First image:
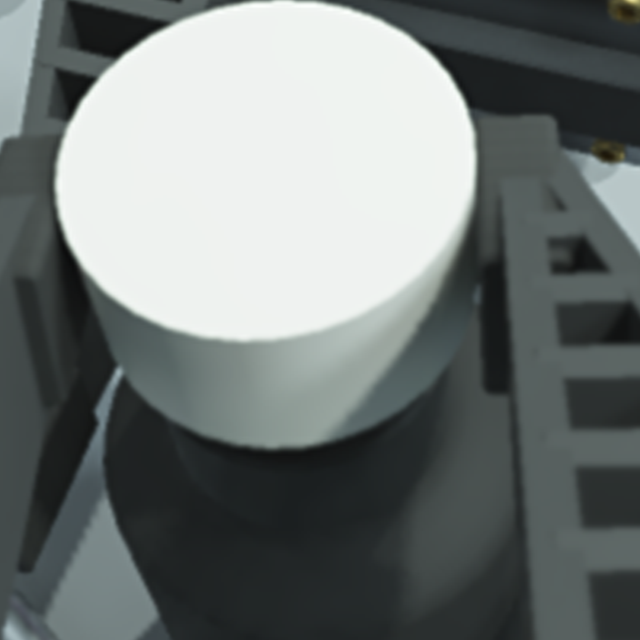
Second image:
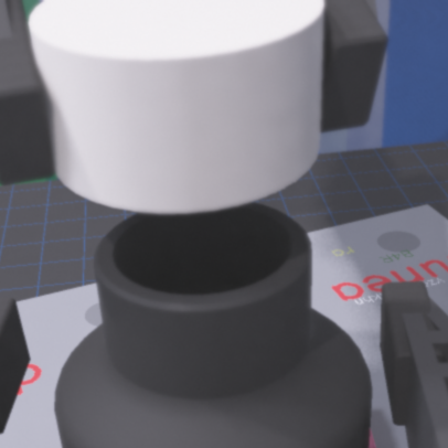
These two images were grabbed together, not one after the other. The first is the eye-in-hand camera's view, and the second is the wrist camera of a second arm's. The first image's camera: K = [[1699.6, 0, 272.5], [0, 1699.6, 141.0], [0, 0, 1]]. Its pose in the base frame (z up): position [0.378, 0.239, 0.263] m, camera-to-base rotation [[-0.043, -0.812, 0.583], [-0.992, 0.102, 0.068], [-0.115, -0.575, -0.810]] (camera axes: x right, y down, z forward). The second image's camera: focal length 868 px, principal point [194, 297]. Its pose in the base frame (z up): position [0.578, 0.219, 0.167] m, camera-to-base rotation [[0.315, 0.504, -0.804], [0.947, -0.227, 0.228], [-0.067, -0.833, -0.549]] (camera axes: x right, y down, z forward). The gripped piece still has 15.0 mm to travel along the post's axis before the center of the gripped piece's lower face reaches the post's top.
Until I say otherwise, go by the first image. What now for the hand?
Swing the gripped piece's back end 2 deg nearer to the camera, pivoting on its lower end. Move the gripped piece 3 mm further from the camera. Then slide it straight on.
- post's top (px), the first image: [295, 328]
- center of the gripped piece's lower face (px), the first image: [287, 277]
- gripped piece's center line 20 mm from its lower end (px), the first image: [263, 159]
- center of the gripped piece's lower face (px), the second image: [185, 148]
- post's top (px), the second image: [201, 245]
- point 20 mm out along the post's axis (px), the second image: [192, 120]
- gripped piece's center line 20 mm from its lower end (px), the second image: [175, 8]
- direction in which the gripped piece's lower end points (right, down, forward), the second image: [0.06, 0.81, 0.58]
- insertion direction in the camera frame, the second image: [0.07, 0.83, 0.55]
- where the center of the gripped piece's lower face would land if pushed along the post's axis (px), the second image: [192, 239]
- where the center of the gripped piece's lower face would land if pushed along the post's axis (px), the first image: [302, 348]
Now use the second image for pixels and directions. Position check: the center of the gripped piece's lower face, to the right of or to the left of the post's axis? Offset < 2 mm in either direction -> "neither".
neither
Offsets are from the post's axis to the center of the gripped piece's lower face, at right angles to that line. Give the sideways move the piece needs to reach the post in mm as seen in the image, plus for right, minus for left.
+1 mm
